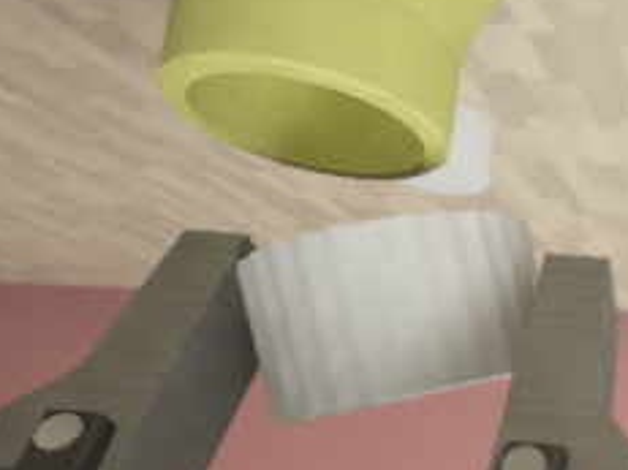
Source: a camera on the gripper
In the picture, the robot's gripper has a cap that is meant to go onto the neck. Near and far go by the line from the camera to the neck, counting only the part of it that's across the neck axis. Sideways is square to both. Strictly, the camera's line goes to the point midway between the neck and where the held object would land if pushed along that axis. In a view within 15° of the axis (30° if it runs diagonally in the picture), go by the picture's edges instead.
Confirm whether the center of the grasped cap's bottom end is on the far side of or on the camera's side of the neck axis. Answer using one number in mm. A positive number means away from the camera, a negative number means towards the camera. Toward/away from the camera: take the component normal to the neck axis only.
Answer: +12.2

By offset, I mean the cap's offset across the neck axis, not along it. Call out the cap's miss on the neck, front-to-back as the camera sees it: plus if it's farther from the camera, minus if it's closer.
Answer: +12.2 mm

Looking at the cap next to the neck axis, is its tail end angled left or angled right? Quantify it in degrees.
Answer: 20° right

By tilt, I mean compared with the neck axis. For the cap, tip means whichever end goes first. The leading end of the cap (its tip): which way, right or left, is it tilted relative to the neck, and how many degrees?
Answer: Left, 20°

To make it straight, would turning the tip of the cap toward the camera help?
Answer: No

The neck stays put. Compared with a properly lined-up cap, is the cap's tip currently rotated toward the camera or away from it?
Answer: The tip is rotated 3° toward the camera.

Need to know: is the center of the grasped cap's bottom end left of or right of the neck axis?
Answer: Right

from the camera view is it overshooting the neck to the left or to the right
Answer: to the right
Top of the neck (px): (312, 129)
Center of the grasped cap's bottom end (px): (390, 247)
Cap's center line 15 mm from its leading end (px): (415, 351)
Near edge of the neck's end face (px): (312, 73)
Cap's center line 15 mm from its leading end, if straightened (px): (375, 352)
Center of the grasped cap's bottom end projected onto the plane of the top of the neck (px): (399, 183)
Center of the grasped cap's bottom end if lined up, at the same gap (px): (300, 203)
